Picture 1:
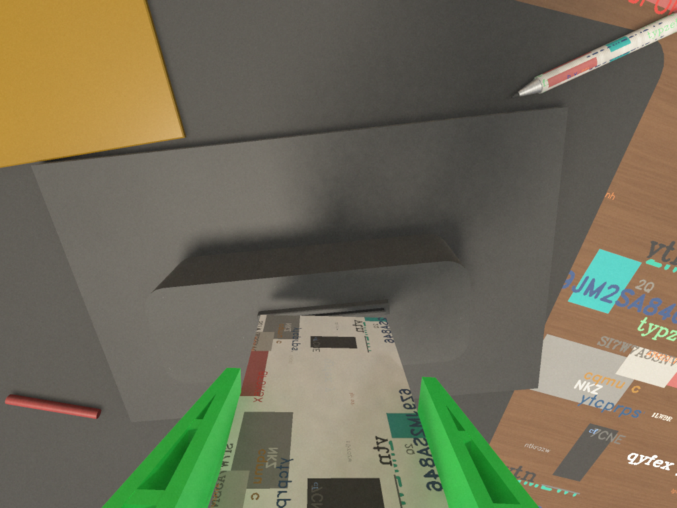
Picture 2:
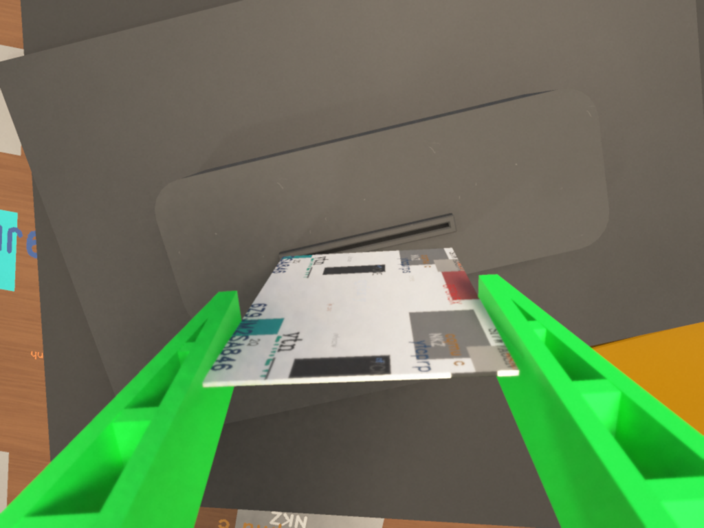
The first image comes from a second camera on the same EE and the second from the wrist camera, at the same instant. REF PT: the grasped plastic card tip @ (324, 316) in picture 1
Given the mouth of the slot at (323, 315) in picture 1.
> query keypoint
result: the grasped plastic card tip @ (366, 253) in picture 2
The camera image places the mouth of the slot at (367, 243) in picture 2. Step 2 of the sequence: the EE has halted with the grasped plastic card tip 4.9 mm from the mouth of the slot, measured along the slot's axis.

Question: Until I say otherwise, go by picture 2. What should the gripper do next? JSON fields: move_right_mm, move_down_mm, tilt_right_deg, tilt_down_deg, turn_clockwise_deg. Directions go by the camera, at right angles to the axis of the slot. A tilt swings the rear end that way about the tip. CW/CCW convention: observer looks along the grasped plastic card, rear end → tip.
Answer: {"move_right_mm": 0.3, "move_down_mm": -2.2, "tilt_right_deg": 3, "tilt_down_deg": -1, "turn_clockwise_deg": -9}

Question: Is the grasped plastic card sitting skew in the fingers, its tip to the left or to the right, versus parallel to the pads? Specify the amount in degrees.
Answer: 3 degrees right
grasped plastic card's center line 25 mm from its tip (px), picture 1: (325, 351)
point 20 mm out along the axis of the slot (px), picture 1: (321, 341)
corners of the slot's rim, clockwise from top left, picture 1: (264, 319), (382, 308), (382, 311), (265, 322)
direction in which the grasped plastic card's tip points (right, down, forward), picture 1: [-0.06, -0.36, 0.93]
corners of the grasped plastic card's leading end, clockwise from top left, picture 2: (287, 256), (447, 247), (447, 250), (287, 258)
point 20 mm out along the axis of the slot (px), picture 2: (369, 258)
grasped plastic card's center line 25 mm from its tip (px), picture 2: (365, 276)
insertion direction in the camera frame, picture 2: [-0.01, -0.25, 0.97]
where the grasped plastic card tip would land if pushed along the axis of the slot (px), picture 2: (366, 249)
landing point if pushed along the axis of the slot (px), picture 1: (324, 311)

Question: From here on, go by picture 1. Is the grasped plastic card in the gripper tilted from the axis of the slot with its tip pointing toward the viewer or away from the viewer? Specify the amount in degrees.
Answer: 1 degree away
